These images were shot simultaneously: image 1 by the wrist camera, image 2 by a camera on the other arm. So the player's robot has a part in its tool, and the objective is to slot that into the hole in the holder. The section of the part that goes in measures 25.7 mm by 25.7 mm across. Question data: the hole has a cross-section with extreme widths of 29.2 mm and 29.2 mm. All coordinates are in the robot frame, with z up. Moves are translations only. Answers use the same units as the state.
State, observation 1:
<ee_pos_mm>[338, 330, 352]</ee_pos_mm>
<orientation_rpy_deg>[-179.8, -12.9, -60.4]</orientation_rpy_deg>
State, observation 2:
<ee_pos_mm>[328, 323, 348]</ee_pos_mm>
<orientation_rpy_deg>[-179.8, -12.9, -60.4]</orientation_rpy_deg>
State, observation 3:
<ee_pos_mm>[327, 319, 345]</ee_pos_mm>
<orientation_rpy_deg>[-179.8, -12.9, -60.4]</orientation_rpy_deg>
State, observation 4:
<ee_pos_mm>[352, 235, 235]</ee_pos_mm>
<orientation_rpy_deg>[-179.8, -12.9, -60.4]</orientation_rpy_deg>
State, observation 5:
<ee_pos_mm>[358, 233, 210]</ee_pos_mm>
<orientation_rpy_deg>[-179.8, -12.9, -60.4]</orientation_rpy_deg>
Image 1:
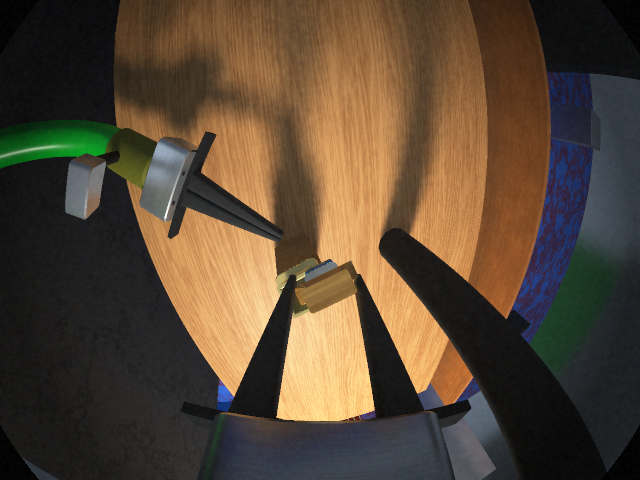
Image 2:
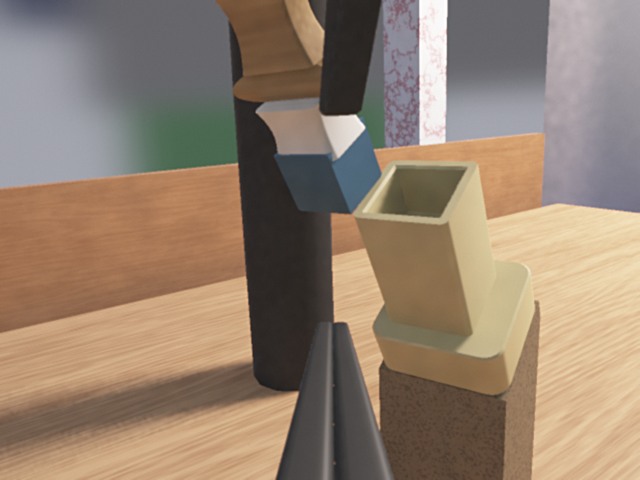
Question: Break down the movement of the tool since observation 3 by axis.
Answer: [31, -86, -135]
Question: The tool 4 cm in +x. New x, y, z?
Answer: [398, 233, 210]
